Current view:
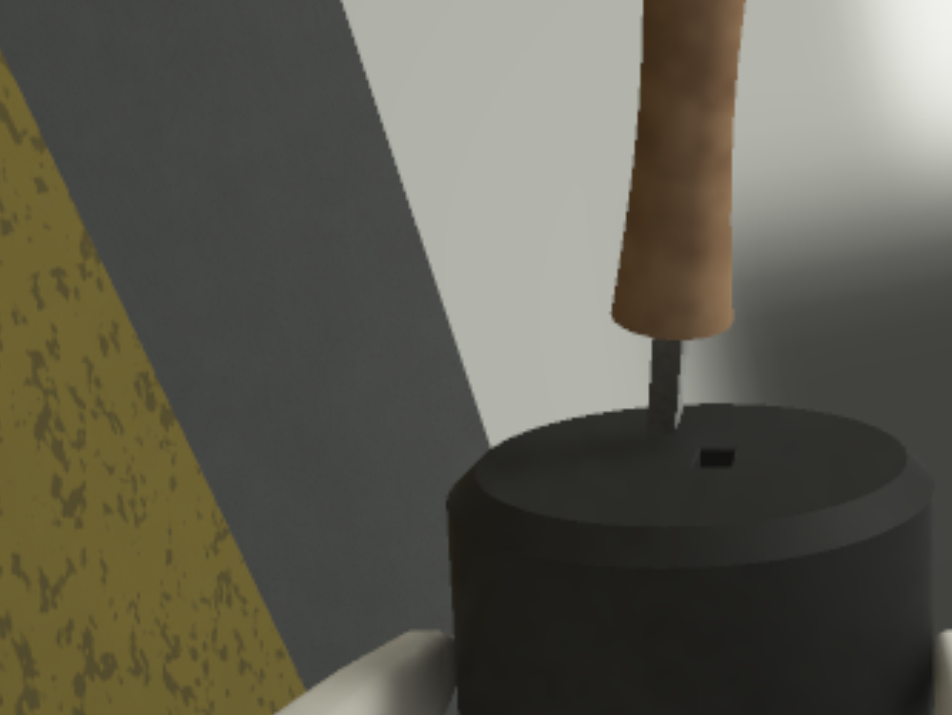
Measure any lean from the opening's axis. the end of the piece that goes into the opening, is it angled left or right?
left
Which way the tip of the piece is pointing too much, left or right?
It points too much to the left.
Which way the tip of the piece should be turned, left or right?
It should be turned to the right.
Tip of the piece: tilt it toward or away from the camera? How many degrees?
Toward, 10°
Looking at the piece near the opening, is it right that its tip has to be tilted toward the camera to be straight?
Yes
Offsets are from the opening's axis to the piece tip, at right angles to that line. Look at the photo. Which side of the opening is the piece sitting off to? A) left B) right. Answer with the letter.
A
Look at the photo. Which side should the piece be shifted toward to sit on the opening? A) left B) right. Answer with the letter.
B
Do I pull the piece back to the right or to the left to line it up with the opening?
right
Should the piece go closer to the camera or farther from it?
Closer
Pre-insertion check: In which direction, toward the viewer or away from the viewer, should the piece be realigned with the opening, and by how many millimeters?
Toward the viewer, 5.5 mm
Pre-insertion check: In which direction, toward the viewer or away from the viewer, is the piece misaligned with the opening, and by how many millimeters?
Away from the viewer, 5.5 mm
